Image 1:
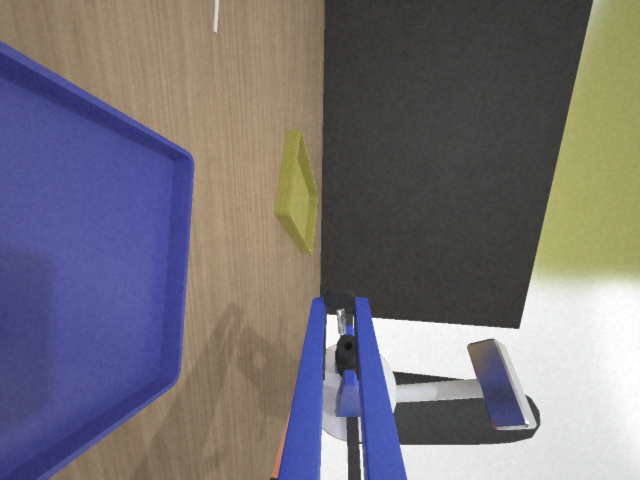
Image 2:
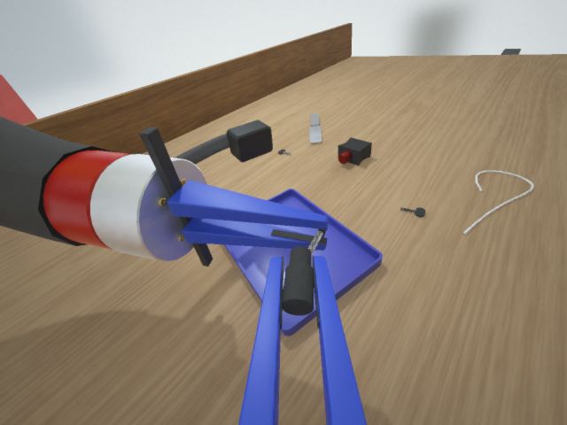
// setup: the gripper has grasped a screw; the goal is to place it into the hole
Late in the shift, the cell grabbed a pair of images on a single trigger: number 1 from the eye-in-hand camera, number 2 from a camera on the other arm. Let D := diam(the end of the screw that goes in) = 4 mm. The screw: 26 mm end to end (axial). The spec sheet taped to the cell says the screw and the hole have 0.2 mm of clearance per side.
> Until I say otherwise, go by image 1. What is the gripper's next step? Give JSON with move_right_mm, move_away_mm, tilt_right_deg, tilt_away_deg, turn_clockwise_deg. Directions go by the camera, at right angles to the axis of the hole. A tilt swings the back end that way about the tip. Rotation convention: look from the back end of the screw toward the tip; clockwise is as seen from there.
{"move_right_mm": 2.4, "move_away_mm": -5.4, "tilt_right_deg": -1, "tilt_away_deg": -21, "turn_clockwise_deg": 0}

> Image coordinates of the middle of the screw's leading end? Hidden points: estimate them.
(342, 332)

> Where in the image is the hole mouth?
(348, 345)

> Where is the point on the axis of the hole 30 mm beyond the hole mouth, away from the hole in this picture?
(346, 319)

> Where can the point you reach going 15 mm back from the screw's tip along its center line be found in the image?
(340, 309)

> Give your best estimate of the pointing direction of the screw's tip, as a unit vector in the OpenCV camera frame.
[0.07, 0.88, 0.47]

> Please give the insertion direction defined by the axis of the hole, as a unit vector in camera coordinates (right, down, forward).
[0.07, 0.65, 0.75]

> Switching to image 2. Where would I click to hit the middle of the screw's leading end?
(310, 250)

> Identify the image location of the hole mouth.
(300, 253)

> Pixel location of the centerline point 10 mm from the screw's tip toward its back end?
(316, 239)

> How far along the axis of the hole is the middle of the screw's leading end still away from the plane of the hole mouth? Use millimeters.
4.4 mm

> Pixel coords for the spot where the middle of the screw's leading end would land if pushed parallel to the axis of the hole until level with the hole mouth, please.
(310, 256)

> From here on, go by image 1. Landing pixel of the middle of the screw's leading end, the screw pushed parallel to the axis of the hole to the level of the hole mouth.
(342, 335)

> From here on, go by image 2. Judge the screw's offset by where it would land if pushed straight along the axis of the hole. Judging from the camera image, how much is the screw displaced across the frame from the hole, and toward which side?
5.3 mm toward the right
